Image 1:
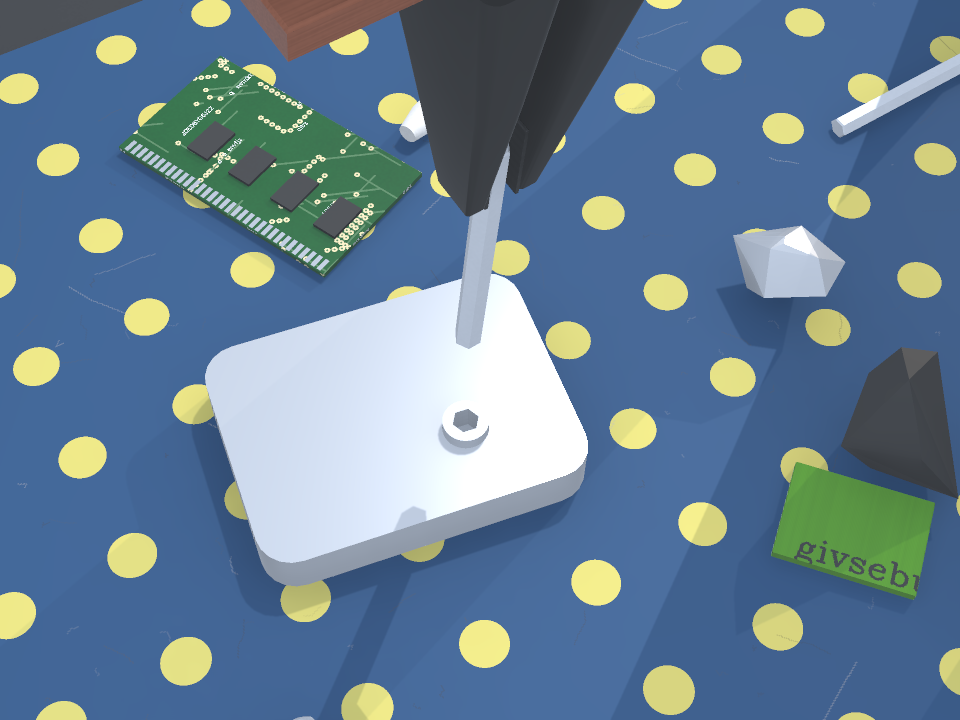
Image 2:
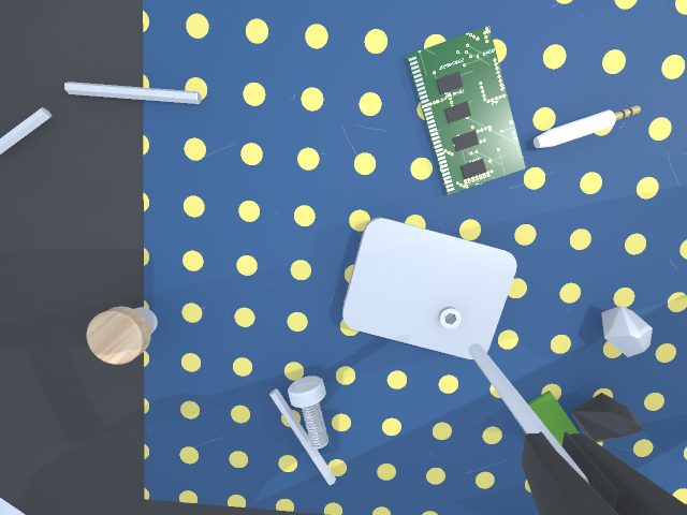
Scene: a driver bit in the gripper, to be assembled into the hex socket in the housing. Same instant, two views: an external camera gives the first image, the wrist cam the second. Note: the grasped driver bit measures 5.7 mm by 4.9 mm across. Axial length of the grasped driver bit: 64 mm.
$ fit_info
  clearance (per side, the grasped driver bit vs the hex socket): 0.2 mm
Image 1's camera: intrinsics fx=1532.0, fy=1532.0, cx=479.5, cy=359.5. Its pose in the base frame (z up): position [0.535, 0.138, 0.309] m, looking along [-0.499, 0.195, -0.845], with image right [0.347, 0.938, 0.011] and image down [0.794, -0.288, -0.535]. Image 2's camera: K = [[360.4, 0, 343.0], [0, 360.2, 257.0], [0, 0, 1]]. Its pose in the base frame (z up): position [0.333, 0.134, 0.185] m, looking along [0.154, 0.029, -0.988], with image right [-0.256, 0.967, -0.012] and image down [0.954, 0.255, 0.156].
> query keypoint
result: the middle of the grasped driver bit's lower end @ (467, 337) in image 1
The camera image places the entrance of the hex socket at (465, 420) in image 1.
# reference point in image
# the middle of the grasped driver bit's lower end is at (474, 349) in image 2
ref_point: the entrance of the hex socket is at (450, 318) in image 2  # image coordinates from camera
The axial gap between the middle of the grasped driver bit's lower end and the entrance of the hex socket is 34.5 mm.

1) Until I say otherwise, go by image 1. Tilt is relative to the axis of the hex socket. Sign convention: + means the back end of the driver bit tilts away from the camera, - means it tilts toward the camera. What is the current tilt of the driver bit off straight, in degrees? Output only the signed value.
-3
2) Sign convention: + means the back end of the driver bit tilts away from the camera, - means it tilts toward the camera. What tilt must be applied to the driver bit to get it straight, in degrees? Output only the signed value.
+3
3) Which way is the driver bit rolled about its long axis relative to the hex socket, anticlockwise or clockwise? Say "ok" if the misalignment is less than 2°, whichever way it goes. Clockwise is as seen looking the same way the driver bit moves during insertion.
anticlockwise
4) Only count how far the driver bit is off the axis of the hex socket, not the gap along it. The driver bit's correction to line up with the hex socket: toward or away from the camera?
Away
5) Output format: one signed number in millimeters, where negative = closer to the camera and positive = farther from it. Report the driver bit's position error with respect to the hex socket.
-1
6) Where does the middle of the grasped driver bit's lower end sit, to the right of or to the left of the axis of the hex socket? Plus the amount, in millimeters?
0 mm
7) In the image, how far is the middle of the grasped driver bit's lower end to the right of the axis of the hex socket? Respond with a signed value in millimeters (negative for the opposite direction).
0
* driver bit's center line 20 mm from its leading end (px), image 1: (475, 285)
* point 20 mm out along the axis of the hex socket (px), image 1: (466, 372)
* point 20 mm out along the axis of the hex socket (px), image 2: (463, 333)
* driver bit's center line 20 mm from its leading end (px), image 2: (496, 377)
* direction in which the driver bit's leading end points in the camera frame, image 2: [-0.01, -0.24, 0.97]
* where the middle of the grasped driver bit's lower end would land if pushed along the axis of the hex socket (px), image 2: (450, 320)
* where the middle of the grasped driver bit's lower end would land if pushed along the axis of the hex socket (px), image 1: (466, 423)
